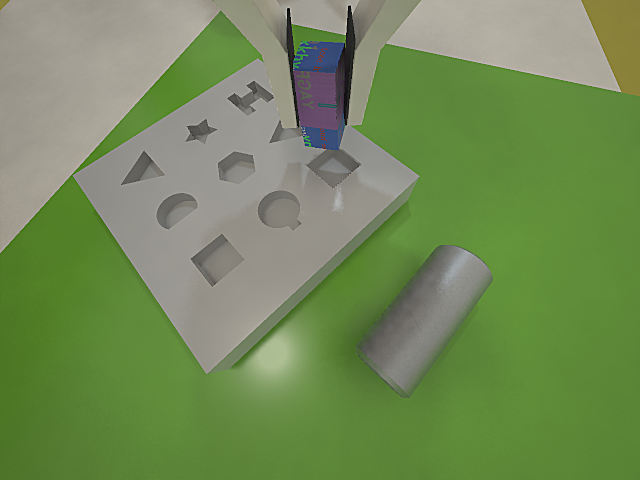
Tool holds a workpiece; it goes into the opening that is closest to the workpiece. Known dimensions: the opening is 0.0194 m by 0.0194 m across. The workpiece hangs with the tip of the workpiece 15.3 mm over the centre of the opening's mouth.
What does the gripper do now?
Tilt the workpiece's back end 3° to the right, pivoting on its tip. Twist it 32° clockwise, as seen from its back end. Move the workpiece 3.2 mm to the right and 4.2 mm toward the viewer. Then guide it straight in.
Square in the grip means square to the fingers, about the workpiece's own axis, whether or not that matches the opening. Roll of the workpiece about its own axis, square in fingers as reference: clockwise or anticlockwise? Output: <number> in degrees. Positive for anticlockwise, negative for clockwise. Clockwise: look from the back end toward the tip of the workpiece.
-16
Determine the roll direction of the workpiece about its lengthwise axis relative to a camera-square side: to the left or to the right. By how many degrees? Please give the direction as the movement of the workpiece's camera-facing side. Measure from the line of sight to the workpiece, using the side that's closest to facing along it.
Left, 18°
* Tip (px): [325, 135]
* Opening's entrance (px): [333, 164]
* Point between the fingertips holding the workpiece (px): [321, 111]
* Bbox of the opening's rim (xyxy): [306, 143, 360, 187]
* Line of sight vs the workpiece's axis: 45°
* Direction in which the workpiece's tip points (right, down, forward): [0.10, 0.39, 0.91]
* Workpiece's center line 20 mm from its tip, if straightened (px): [324, 97]
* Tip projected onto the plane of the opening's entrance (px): [326, 158]
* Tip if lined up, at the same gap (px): [332, 142]
